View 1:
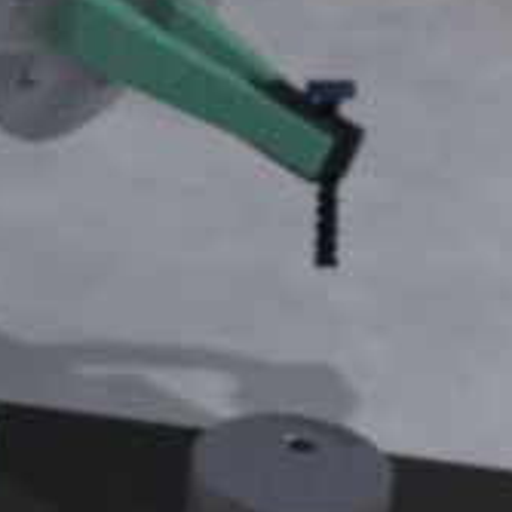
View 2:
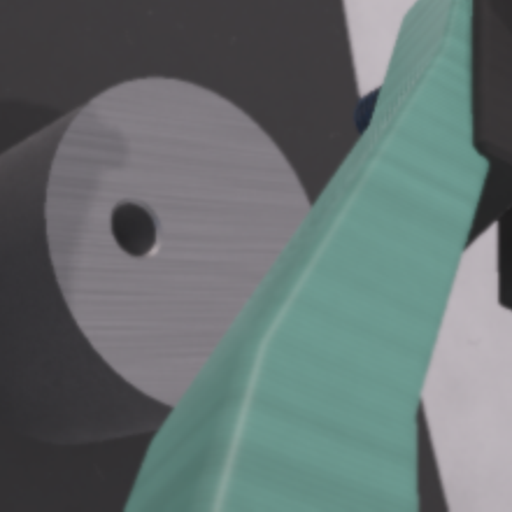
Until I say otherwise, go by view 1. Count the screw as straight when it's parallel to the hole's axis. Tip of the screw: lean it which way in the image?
Left
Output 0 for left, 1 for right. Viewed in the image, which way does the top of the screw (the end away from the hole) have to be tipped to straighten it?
1
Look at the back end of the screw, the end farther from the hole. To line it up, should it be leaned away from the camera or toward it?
Toward it
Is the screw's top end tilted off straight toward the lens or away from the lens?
Away from the lens, 19 degrees.
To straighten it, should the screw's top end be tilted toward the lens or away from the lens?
Toward the lens, 19 degrees.
